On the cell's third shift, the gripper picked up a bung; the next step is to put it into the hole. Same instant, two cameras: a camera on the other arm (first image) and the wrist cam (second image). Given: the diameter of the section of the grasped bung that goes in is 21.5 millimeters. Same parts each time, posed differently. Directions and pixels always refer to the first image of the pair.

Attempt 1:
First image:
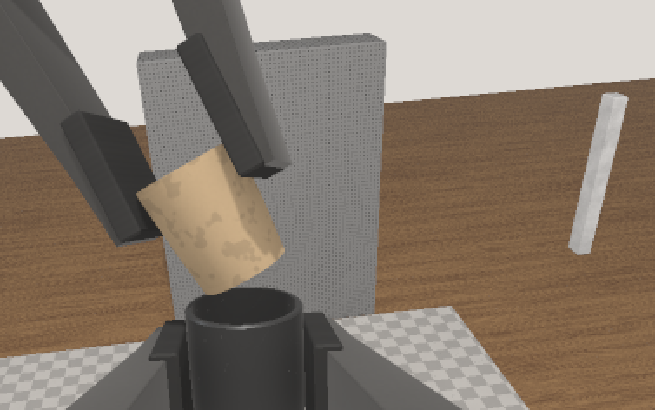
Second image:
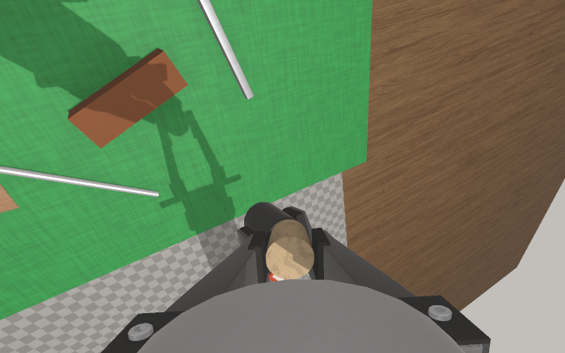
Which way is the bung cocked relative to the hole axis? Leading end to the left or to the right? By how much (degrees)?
26° right
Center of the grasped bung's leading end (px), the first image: [245, 271]
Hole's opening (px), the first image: [243, 305]
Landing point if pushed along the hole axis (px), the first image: [246, 298]
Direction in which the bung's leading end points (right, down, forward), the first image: [0.48, 0.84, 0.24]
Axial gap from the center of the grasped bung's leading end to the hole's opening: 6.1 mm

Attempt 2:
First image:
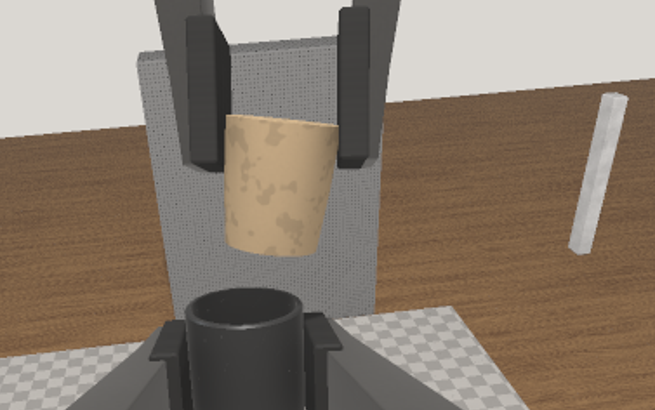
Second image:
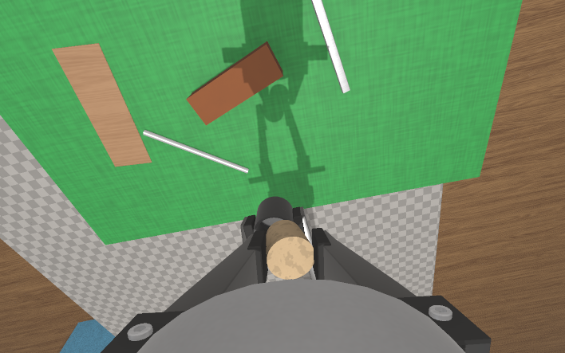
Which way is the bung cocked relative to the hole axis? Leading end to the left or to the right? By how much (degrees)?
8° left
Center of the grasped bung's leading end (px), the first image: [270, 244]
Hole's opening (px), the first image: [243, 305]
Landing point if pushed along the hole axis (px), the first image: [272, 297]
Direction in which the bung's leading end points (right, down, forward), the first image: [-0.10, 0.94, 0.33]
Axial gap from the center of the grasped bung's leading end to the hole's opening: 11.6 mm

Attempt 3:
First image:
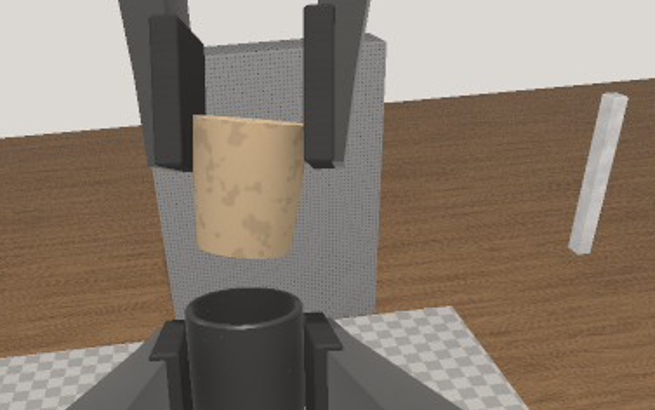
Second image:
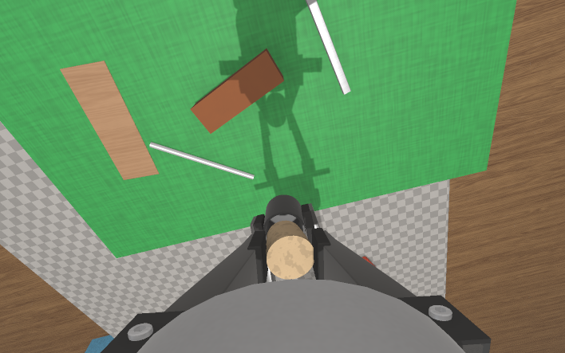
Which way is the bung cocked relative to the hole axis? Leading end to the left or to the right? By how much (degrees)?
7° left
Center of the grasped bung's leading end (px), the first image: [243, 246]
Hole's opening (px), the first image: [243, 305]
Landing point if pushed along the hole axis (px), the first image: [246, 301]
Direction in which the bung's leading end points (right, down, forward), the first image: [-0.08, 0.94, 0.33]
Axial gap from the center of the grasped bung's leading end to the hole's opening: 11.9 mm

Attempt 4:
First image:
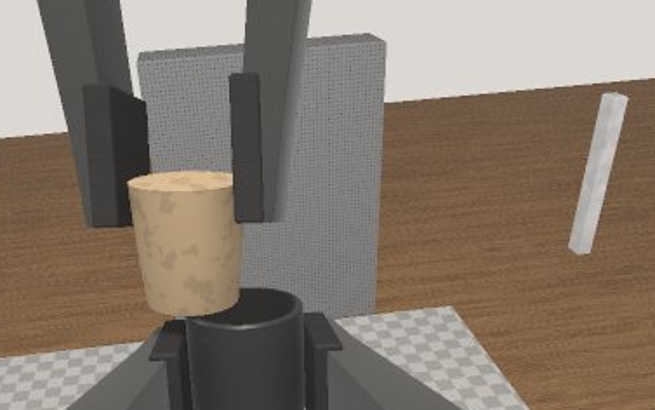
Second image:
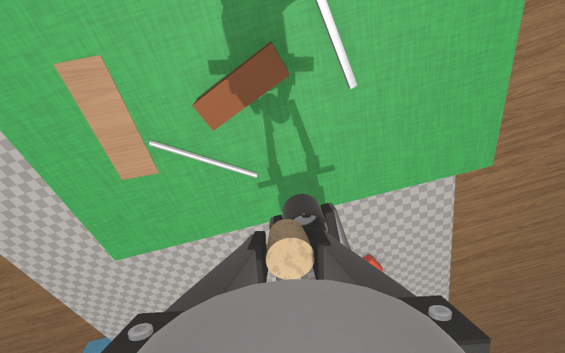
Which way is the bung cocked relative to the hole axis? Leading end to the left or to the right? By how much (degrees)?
2° left
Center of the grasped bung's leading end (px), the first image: [193, 299]
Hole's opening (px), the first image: [243, 305]
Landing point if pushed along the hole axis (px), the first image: [193, 303]
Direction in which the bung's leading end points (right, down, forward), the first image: [0.01, 0.93, 0.37]
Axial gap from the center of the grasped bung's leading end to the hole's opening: 1.1 mm

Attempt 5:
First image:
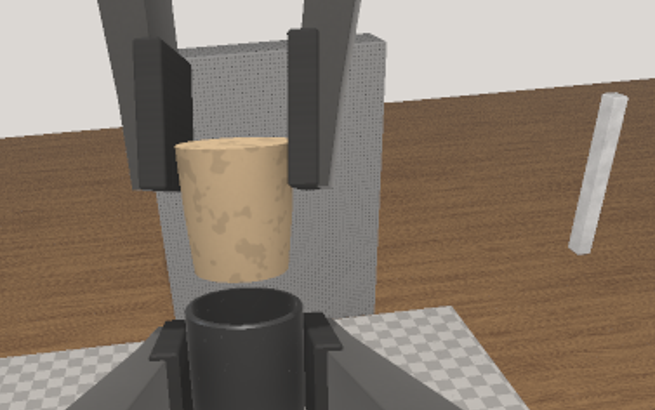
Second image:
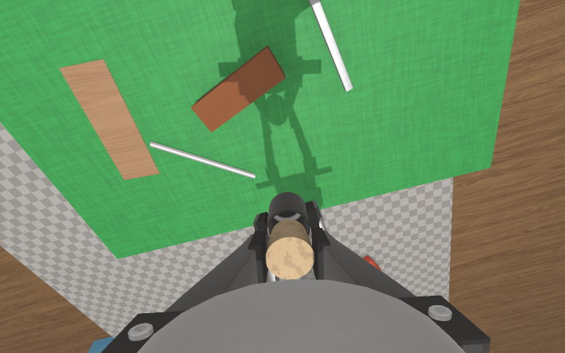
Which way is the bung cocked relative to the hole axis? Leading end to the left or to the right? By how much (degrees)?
0°
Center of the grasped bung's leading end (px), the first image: [241, 268]
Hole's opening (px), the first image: [243, 305]
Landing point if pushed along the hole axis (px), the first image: [243, 305]
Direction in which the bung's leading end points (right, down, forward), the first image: [0.04, 0.94, 0.35]
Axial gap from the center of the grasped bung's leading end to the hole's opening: 7.9 mm
